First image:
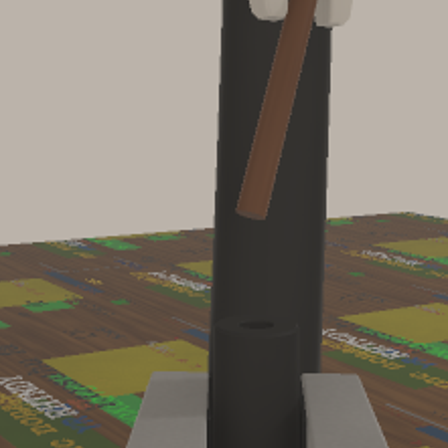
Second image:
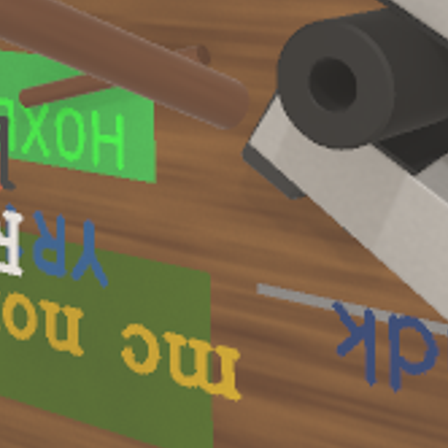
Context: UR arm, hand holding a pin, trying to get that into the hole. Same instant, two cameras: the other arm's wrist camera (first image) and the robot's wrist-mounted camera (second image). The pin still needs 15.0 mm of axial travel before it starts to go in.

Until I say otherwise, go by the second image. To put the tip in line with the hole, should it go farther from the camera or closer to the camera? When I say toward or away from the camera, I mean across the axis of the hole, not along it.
Closer

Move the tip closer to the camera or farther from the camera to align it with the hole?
Closer
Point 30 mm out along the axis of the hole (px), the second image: (143, 133)
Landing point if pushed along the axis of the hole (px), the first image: (249, 321)
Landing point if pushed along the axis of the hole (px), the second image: (315, 82)
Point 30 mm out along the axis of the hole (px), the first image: (257, 111)

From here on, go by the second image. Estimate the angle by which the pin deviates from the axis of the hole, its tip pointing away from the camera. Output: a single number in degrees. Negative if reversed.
-1
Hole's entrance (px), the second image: (331, 85)

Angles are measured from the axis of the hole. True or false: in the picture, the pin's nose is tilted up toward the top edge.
False

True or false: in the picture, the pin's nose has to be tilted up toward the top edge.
True
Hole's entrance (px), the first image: (256, 324)
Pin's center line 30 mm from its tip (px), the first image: (296, 27)
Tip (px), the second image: (228, 104)
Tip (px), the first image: (250, 215)

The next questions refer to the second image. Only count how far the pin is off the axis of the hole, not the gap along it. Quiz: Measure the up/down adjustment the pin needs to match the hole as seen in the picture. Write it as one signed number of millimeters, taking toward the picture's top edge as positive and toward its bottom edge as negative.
-0.6 mm
